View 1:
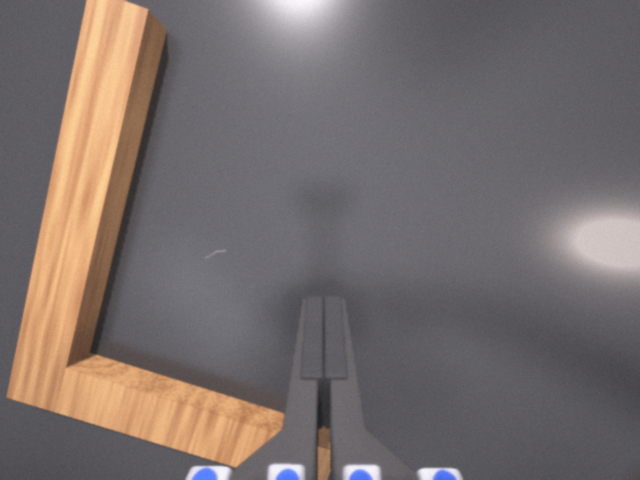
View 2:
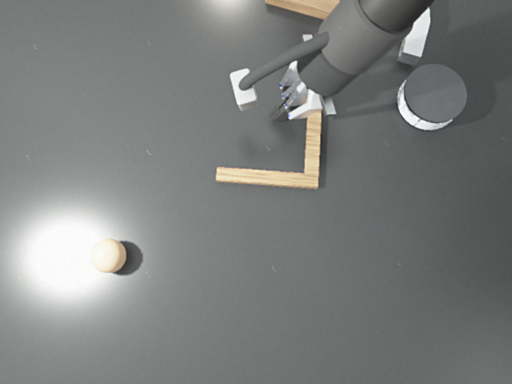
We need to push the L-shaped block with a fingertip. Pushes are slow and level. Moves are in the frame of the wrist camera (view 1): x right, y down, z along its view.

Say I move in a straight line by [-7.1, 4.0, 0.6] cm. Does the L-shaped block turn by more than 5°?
Yes.
